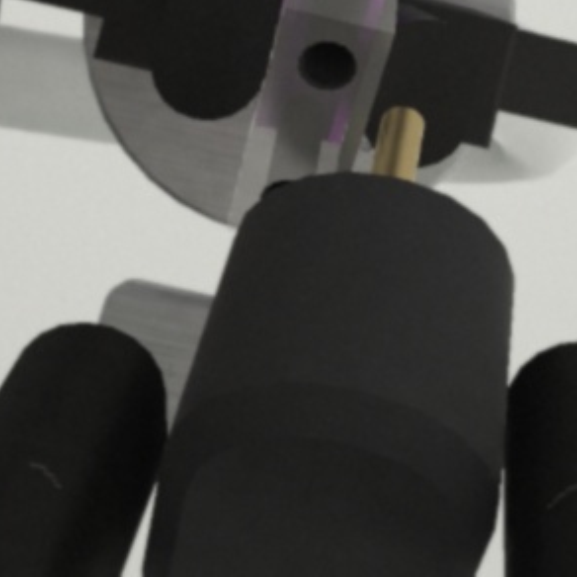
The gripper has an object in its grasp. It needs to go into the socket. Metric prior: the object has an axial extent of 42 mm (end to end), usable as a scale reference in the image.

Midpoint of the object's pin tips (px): [385, 184]
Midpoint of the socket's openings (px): [306, 135]
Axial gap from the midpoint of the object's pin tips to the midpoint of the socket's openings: 5 mm
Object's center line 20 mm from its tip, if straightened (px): [374, 328]
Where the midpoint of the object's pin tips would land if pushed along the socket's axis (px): [387, 157]
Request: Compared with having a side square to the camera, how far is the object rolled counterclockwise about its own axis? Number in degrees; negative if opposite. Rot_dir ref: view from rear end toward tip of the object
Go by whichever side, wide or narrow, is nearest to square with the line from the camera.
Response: -3
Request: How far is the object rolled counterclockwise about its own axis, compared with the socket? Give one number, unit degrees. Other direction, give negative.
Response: 3
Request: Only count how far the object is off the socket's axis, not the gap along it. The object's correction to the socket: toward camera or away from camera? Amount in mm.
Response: Toward camera, 2 mm.
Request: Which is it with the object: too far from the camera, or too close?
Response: Too far from the camera, 2 mm.
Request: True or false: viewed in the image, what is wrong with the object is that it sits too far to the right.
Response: True
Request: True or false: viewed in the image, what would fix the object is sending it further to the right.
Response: False
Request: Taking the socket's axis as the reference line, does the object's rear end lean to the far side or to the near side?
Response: Far side
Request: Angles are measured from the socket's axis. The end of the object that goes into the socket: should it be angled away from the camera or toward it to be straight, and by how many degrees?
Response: Away from the camera, 5°
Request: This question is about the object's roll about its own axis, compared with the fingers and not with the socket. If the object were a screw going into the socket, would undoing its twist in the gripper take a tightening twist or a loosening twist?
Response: It would take a loosening twist of 12 degrees.
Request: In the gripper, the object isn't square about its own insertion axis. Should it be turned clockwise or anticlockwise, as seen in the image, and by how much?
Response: anticlockwise, 12°
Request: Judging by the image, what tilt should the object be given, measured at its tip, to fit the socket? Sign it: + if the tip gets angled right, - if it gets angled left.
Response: -5°
